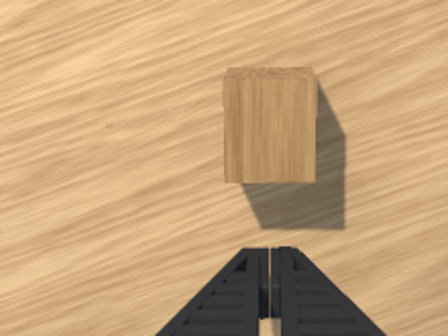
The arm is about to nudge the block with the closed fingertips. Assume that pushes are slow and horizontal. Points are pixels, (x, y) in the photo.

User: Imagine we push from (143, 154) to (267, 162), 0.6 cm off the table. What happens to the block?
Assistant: It slides, and turns counterclockwise by about 50° (seen from above).
